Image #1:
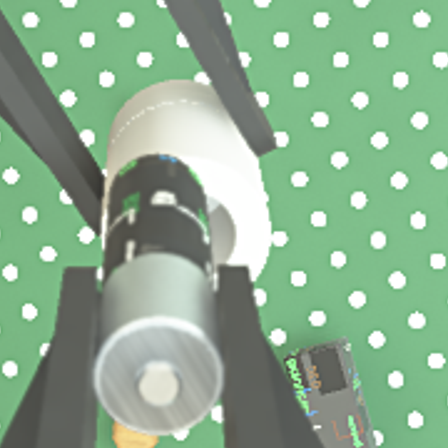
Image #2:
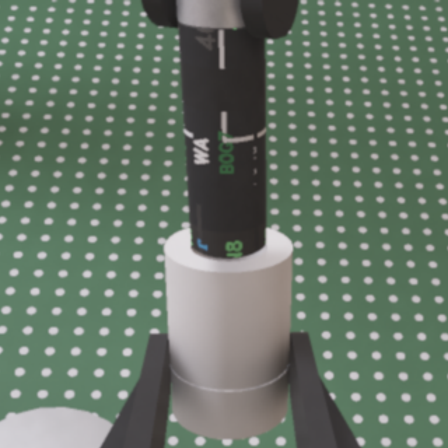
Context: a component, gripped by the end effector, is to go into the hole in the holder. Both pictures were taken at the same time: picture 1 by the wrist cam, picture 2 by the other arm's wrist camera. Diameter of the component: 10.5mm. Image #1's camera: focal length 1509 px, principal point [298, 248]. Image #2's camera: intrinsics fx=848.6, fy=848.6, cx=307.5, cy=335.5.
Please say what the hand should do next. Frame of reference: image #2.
Tilt the component's rear end 2.6° away from the camera, pivoting on its tip. Move the component 7 mm away from the camera. Then guide it straight in.

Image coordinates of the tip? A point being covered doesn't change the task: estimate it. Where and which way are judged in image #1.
[157, 199]

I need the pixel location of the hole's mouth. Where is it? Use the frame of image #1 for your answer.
[186, 236]

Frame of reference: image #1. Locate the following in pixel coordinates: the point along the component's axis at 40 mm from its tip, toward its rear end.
[158, 358]

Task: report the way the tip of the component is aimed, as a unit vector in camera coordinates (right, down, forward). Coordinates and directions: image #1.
[-0.09, -0.36, 0.93]

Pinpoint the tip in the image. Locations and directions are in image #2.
[228, 243]

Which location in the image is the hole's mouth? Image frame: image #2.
[228, 246]

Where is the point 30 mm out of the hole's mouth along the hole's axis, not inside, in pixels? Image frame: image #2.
[226, 31]

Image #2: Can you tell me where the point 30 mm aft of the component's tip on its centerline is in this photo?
[221, 15]

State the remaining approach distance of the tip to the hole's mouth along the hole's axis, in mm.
3 mm

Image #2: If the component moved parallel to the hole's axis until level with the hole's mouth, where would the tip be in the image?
[229, 264]

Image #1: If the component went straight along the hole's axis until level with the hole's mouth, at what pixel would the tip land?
[157, 188]

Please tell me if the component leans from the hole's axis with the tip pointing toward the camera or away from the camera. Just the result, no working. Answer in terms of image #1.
Away

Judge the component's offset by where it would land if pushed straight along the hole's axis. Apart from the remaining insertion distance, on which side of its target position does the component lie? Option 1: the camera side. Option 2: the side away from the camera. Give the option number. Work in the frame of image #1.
1

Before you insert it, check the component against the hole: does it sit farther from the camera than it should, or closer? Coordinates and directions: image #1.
Closer
